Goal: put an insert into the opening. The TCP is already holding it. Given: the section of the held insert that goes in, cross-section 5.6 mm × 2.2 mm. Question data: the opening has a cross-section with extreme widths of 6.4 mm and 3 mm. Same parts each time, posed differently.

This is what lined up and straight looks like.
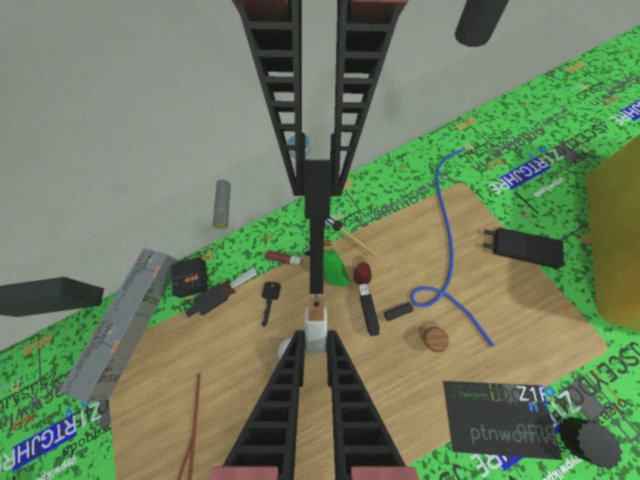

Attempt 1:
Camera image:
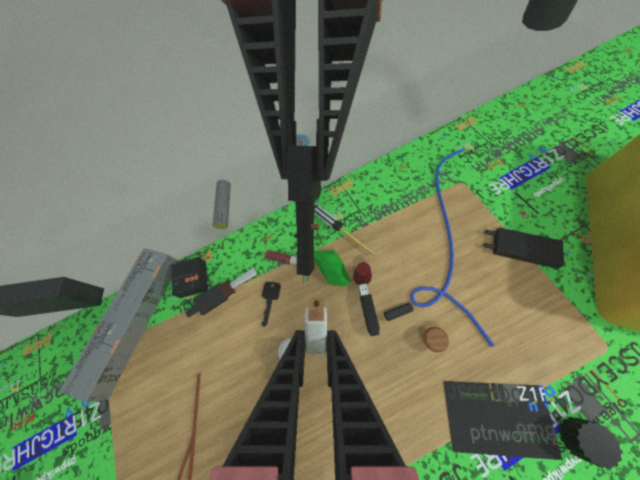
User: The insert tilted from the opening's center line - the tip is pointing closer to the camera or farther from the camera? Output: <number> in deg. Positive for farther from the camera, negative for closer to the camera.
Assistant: 0

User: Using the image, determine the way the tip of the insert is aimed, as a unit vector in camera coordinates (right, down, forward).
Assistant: [-0.01, 0.94, 0.33]

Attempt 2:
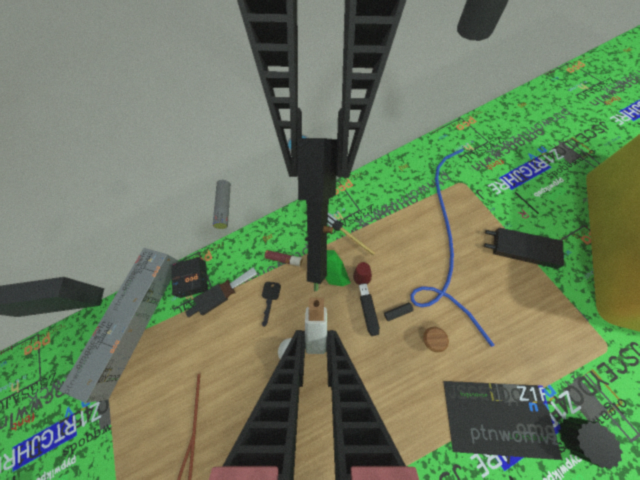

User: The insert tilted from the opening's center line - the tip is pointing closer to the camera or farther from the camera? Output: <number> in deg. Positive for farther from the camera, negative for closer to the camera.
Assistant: 0

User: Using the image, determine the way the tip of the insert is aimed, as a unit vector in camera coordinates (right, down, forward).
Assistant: [-0.01, 0.94, 0.33]

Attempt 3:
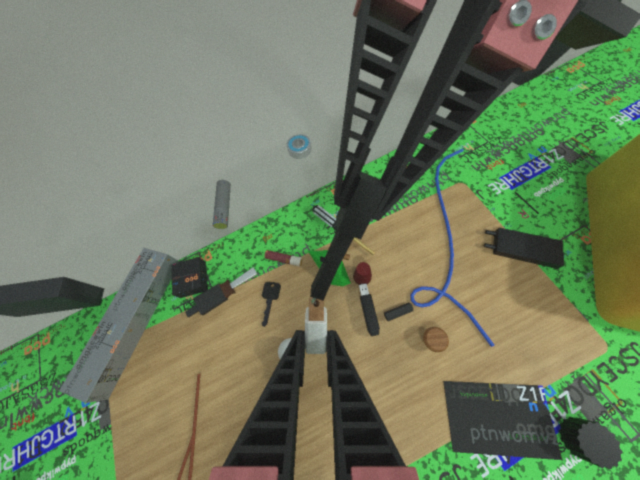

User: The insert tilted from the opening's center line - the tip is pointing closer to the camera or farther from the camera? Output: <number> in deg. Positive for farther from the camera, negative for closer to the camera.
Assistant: 7

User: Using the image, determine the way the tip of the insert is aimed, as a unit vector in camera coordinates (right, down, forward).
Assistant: [-0.36, 0.84, 0.41]
